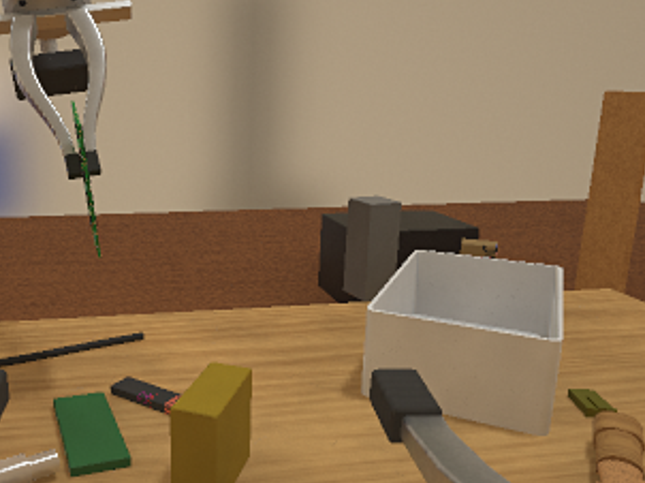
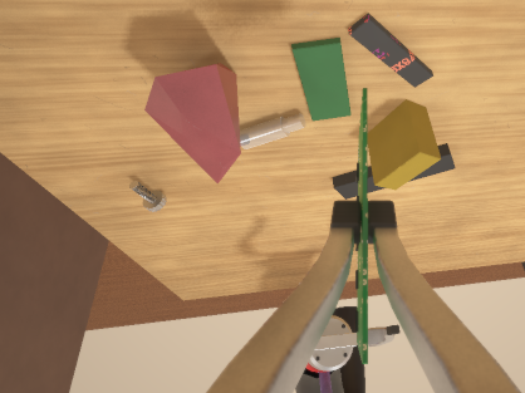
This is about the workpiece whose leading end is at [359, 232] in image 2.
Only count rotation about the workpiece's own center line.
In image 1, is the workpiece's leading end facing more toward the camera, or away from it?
toward

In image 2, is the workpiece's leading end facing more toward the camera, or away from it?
away
